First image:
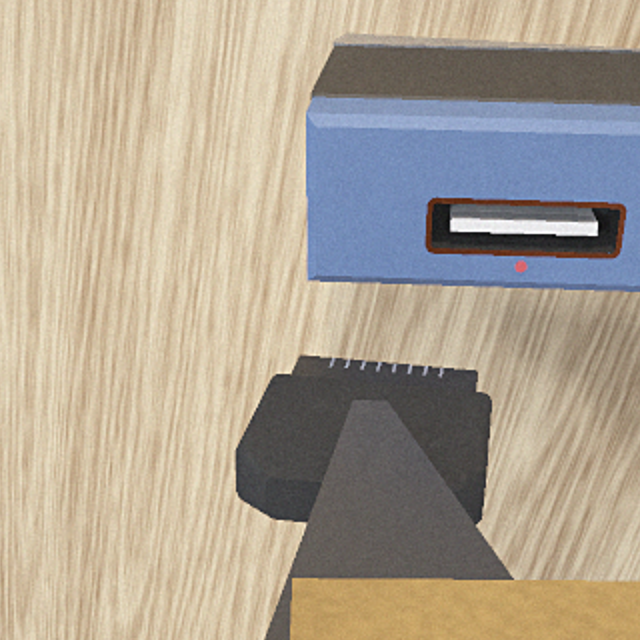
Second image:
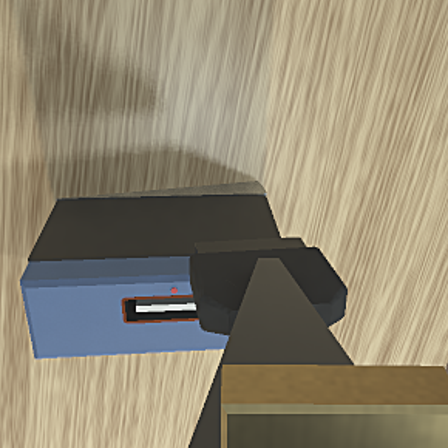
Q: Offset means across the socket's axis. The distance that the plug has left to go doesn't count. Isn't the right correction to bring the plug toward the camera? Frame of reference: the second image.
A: No
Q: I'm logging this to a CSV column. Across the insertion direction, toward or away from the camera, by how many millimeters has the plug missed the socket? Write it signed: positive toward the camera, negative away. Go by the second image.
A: 23
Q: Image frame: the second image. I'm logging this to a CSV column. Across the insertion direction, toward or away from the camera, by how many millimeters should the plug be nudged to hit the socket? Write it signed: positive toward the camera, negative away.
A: -23
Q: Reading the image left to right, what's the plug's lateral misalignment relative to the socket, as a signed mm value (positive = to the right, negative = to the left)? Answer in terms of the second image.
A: +24 mm
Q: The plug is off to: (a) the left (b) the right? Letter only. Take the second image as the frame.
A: b
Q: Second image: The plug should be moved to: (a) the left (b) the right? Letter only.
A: a
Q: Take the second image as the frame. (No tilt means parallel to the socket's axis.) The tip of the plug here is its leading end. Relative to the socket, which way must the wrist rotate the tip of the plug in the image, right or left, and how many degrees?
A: Right, 5 degrees
